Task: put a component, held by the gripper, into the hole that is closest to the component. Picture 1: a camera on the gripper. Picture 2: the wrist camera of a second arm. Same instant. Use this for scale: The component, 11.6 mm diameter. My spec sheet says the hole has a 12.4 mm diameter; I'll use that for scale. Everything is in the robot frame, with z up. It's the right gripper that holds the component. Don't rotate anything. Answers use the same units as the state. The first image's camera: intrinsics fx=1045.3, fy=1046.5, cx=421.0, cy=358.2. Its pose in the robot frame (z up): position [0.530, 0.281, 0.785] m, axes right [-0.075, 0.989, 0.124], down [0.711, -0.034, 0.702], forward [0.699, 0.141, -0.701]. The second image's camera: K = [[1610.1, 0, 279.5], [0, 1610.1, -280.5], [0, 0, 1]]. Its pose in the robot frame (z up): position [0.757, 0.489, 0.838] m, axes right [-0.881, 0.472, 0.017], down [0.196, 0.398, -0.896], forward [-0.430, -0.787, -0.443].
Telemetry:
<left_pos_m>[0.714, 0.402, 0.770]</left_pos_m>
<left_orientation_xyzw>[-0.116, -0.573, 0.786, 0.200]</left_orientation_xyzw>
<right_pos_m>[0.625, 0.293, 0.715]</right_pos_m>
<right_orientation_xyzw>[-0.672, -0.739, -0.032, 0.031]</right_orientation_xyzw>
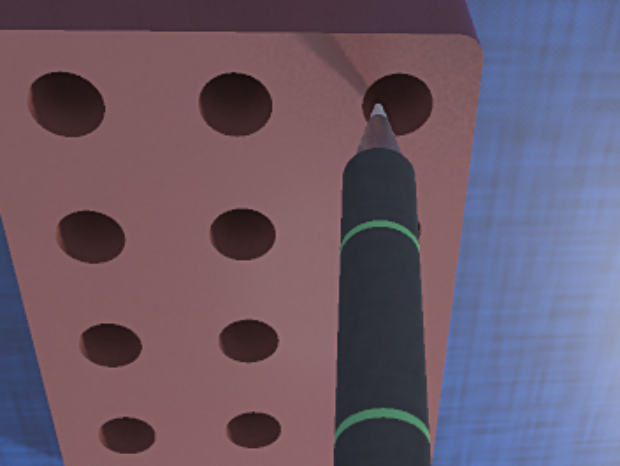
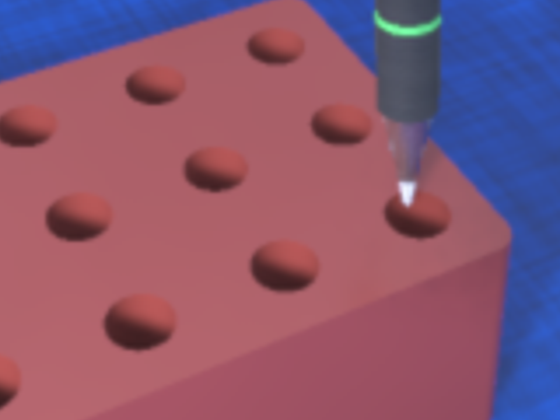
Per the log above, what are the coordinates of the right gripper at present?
[0.625, 0.293, 0.715]
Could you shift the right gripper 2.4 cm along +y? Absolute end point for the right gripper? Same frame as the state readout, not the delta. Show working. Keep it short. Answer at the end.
Now at [0.625, 0.293, 0.715]
Move by [0.000, 0.024, 0.000]
x: 0.625 + 0.000 = 0.625
y: 0.293 + 0.024 = 0.317
z: 0.715 + 0.000 = 0.715
Answer: [0.625, 0.317, 0.715]
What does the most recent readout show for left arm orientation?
[-0.116, -0.573, 0.786, 0.200]
